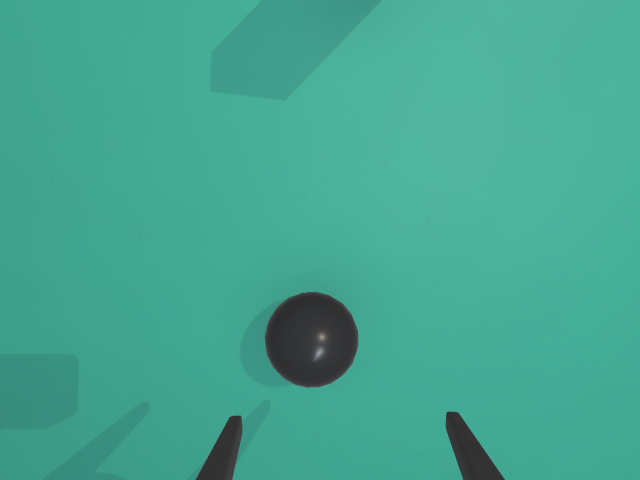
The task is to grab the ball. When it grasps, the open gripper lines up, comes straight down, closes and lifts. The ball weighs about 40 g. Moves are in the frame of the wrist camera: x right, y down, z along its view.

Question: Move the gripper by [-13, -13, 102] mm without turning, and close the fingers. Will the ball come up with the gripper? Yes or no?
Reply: Yes
